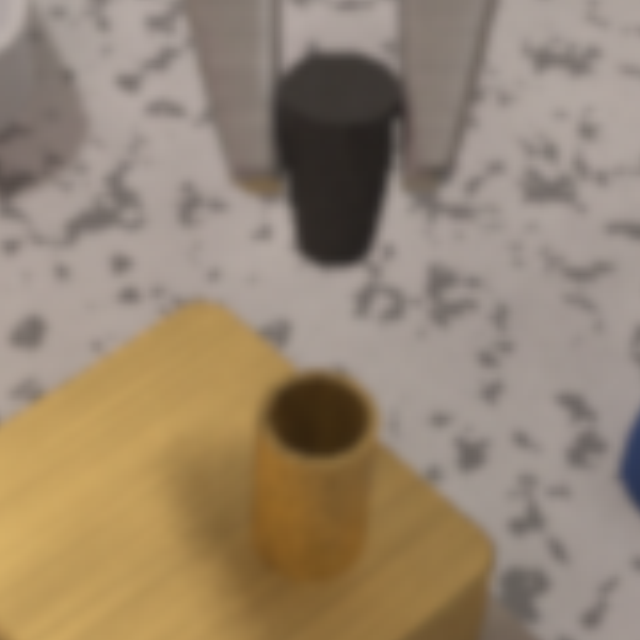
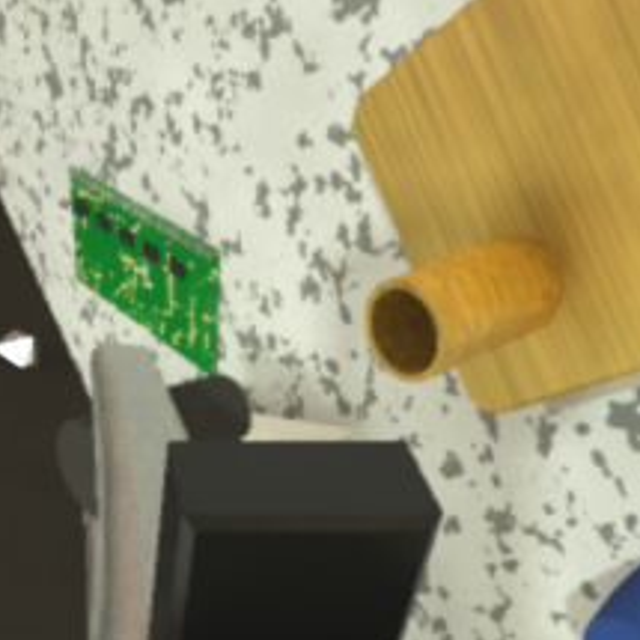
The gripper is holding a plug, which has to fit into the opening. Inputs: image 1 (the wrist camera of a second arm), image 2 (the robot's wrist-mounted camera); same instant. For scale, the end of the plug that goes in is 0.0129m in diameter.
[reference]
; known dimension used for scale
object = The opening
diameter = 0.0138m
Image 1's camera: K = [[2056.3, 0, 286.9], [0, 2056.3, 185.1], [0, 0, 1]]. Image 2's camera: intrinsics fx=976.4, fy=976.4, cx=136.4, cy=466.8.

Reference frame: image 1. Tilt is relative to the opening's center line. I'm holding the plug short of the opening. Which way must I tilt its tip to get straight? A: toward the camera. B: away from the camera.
B
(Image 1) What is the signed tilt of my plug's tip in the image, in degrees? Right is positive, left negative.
2°
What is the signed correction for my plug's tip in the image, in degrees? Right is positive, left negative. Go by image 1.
-2°
